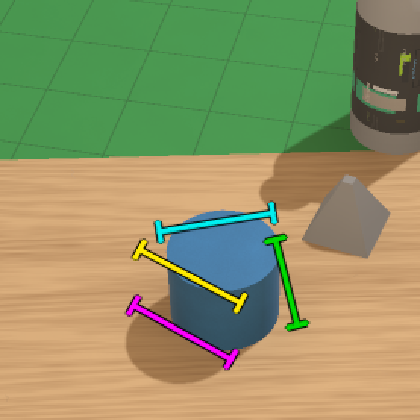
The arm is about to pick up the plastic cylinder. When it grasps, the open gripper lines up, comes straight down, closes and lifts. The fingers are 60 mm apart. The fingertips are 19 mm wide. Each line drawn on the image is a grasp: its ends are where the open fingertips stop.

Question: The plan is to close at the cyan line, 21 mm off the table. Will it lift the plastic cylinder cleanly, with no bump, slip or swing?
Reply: No.
